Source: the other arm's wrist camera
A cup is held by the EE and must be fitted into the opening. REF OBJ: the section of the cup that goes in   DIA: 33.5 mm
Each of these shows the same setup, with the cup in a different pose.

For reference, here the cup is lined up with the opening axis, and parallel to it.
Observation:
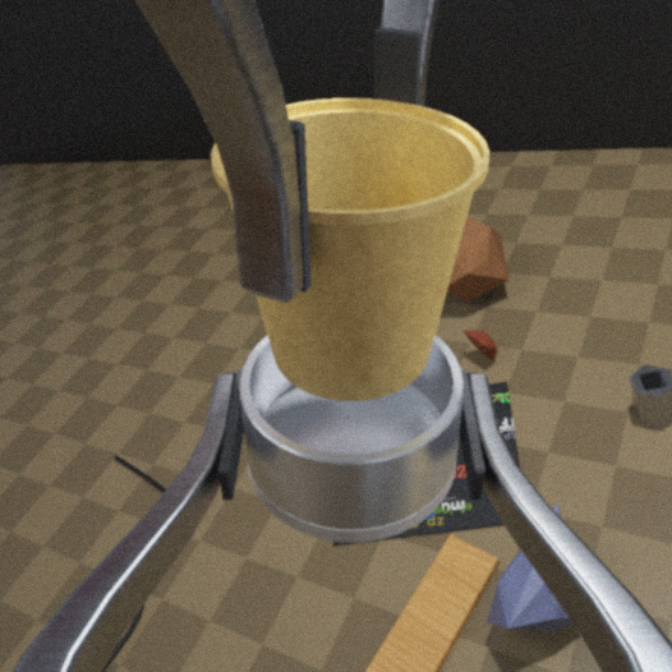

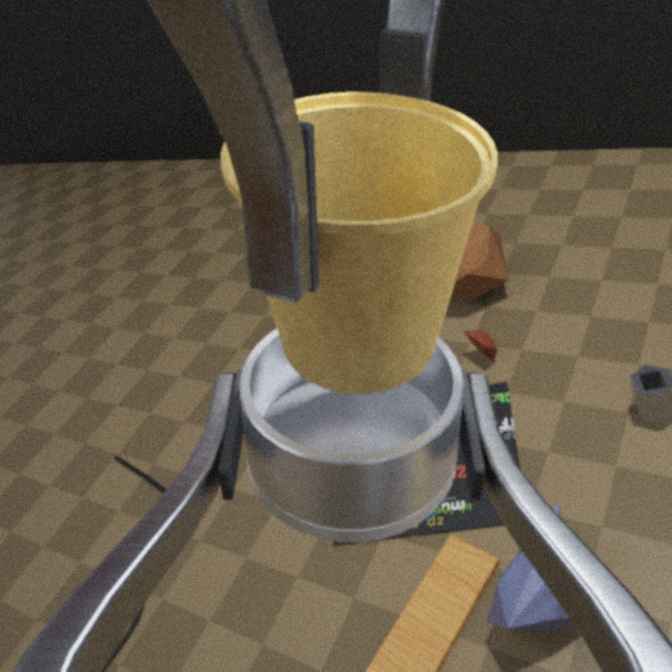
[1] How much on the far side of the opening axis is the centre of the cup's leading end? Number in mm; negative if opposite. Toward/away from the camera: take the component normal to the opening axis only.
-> 3.4
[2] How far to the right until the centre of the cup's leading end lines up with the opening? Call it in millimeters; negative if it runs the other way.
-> -1.6
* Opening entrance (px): [351, 374]

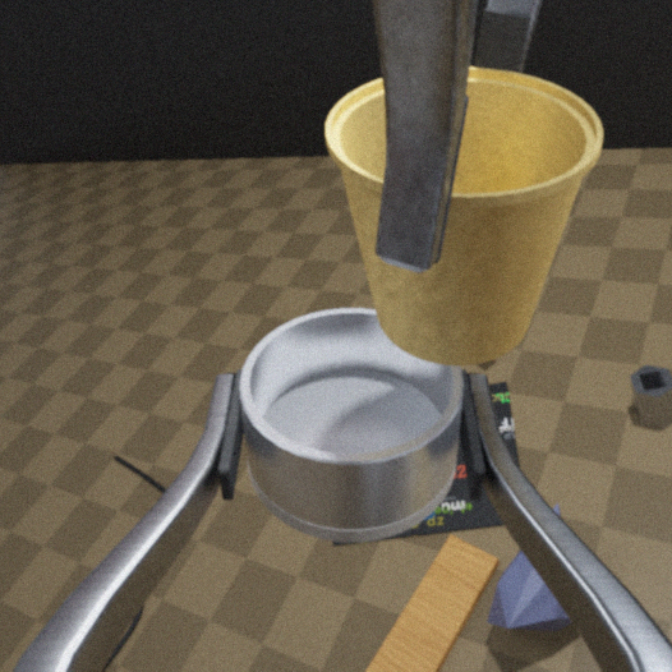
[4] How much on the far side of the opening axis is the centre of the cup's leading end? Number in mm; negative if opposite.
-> 9.7
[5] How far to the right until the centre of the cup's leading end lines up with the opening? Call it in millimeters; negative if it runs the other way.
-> -21.6
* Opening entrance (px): [351, 374]

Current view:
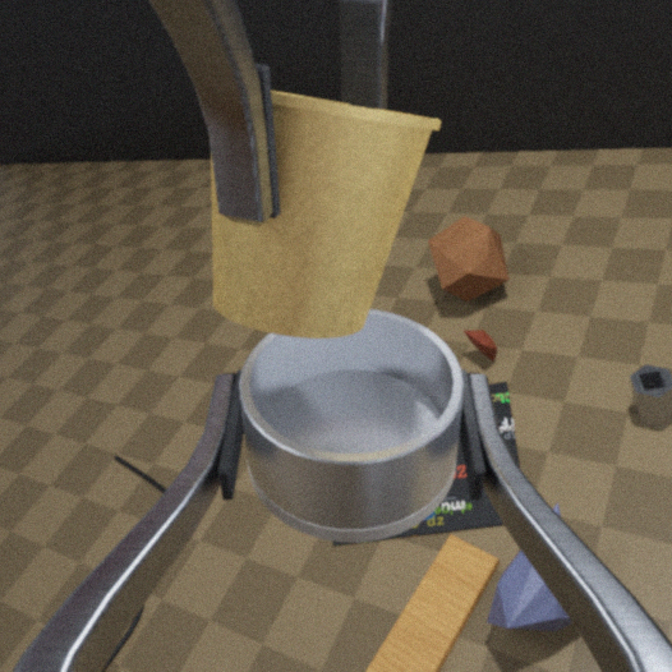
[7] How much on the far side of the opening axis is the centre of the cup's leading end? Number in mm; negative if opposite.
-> 7.9
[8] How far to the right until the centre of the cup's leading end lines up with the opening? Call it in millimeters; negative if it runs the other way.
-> 13.1
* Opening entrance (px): [351, 374]

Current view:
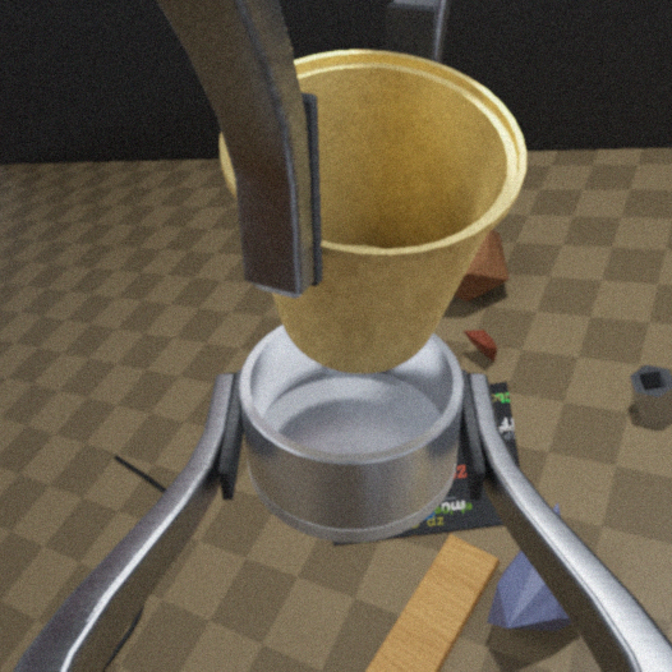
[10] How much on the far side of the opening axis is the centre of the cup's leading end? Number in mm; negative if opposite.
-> 3.0
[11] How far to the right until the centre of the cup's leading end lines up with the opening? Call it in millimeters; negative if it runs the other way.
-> -1.6
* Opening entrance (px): [351, 374]

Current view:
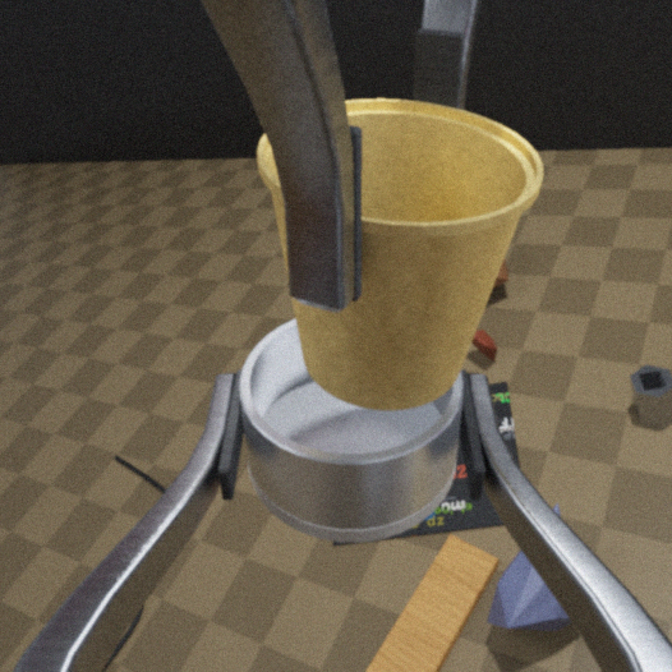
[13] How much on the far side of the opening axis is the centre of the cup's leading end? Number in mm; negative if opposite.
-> -2.7
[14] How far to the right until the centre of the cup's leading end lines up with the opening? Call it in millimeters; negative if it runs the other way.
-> -6.5
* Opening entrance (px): [351, 374]

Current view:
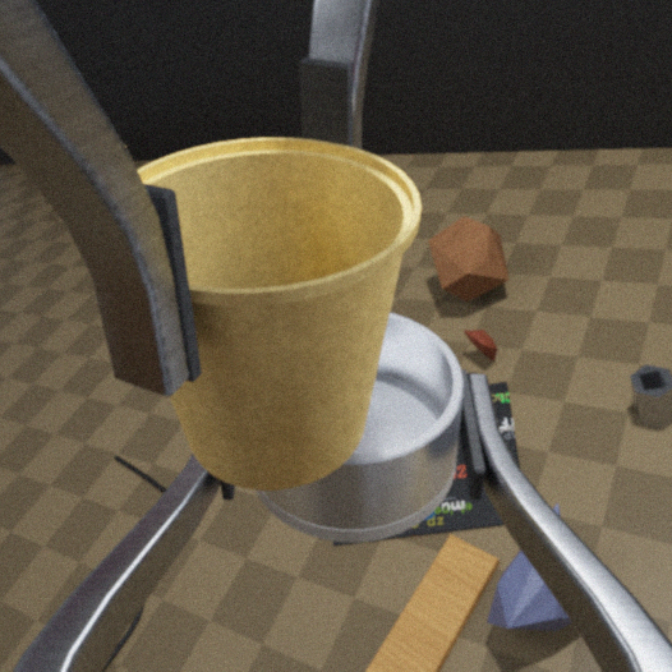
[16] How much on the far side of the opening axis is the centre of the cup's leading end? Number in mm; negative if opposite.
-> -19.9
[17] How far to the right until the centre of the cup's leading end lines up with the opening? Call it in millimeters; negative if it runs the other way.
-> 15.4
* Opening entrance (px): [351, 374]

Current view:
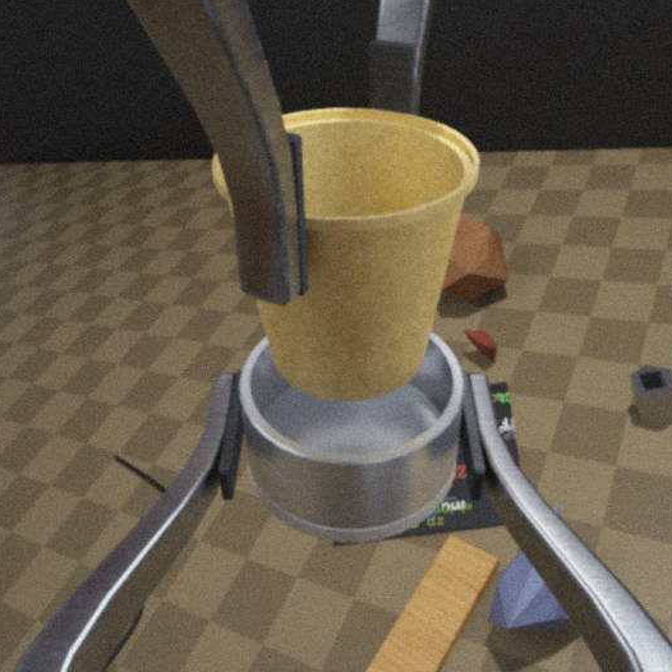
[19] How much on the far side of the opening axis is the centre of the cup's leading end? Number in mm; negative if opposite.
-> 3.5
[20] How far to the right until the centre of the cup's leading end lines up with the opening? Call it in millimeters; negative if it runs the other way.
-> 0.6
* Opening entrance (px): [351, 374]
